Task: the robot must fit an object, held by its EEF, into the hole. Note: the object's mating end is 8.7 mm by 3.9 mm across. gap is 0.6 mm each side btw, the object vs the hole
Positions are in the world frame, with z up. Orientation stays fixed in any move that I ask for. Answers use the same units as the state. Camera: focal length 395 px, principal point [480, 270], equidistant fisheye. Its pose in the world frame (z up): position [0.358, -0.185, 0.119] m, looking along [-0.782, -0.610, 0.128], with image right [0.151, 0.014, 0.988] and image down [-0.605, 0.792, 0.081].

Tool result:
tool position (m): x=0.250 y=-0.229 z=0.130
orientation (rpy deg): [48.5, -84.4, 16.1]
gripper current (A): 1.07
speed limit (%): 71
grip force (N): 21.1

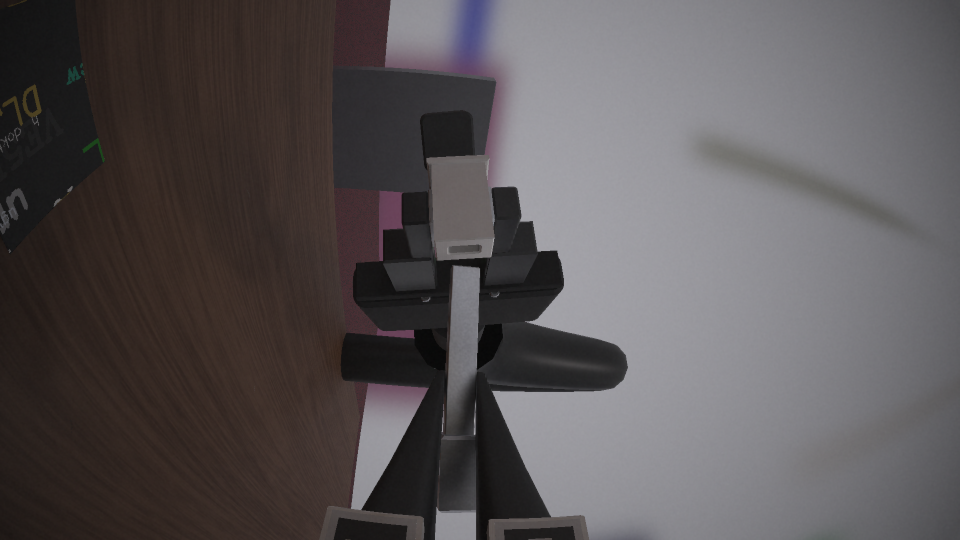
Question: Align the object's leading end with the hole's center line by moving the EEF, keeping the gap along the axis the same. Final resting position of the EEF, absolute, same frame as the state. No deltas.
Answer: x=0.252 y=-0.229 z=0.130
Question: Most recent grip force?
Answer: 21.1 N
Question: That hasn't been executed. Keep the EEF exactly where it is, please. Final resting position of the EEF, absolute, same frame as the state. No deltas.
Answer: x=0.250 y=-0.229 z=0.130
